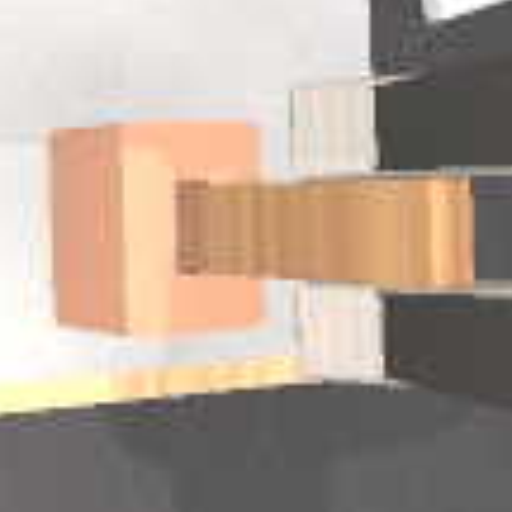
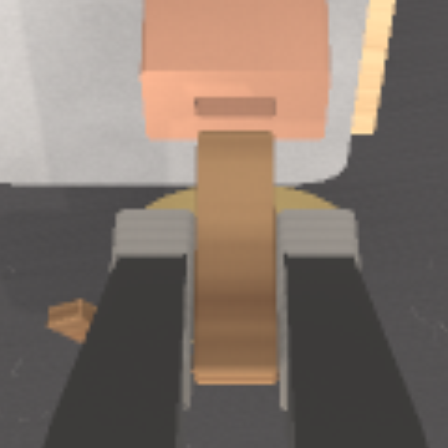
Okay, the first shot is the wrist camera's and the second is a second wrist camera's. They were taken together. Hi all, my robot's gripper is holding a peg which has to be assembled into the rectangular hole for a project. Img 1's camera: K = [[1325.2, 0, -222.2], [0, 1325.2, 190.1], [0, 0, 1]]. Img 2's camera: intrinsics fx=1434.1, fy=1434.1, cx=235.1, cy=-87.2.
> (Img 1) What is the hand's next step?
It's lined up and straight, so push it straight in.

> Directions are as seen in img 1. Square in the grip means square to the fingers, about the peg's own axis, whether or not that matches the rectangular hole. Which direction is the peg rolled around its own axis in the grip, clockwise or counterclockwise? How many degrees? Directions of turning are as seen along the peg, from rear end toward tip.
0°

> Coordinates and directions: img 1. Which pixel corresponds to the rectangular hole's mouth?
(194, 227)

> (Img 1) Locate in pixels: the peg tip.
(220, 228)

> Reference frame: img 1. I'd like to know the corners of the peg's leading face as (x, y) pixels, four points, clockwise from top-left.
(205, 188), (233, 187), (235, 267), (208, 268)

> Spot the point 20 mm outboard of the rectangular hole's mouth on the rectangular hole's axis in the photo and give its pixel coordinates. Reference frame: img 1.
(345, 230)

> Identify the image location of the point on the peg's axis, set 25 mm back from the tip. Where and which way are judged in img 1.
(429, 232)

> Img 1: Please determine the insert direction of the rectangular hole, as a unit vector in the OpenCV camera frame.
[-0.35, 0.01, 0.94]

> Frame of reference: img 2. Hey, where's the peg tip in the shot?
(235, 137)

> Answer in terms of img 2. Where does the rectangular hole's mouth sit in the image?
(235, 107)

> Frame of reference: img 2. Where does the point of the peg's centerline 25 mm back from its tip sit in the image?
(235, 354)

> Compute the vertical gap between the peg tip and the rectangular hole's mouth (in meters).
0.0039 m

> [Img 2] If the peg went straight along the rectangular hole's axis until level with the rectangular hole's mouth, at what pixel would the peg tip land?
(235, 107)

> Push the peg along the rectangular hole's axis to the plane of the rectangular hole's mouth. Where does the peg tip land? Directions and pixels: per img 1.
(194, 227)

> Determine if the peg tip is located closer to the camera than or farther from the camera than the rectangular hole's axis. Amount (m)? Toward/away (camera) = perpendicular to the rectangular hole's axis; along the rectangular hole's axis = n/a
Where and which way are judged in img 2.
0.0000 m
